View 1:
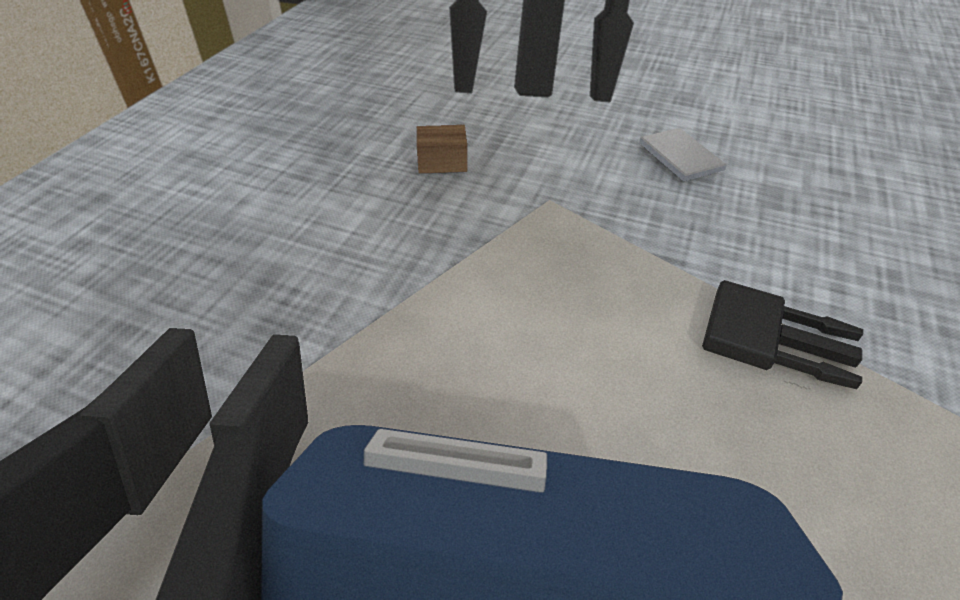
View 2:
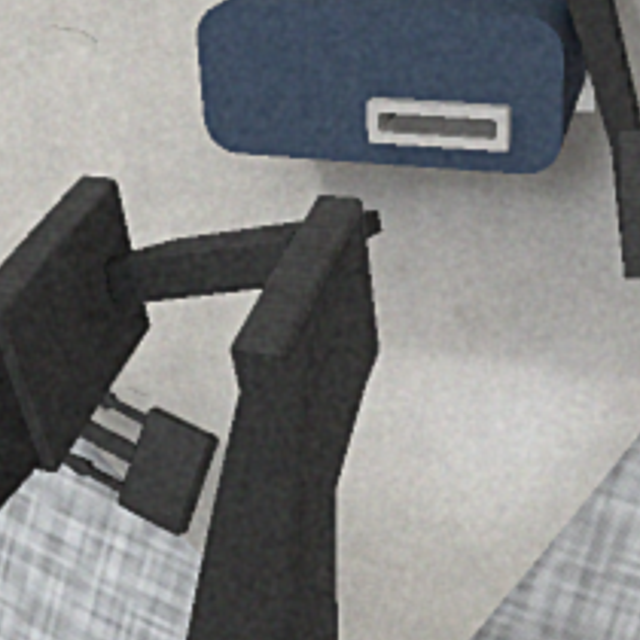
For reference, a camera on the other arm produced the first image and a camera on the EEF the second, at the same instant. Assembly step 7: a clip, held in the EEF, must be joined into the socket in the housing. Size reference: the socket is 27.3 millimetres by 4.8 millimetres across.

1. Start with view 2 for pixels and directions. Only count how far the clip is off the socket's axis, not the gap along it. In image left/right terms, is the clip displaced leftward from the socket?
Yes
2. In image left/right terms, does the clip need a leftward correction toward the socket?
No
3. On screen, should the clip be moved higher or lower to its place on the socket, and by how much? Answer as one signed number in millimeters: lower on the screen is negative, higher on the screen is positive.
-3 mm
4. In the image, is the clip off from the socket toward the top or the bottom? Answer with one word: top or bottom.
top
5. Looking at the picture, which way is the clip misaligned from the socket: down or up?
Up
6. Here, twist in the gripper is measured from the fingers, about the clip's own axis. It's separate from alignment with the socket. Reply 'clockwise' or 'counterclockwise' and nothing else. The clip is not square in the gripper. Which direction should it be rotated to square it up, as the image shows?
clockwise
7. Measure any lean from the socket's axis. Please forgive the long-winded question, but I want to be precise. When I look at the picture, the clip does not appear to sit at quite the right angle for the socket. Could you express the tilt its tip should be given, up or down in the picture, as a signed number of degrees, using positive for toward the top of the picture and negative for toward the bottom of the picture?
+18°
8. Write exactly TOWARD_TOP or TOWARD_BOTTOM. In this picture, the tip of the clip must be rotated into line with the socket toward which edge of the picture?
TOWARD_TOP
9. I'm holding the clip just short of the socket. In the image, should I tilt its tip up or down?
Up
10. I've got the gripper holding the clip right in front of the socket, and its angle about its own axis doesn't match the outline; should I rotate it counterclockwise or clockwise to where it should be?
Rotate it 13° clockwise.
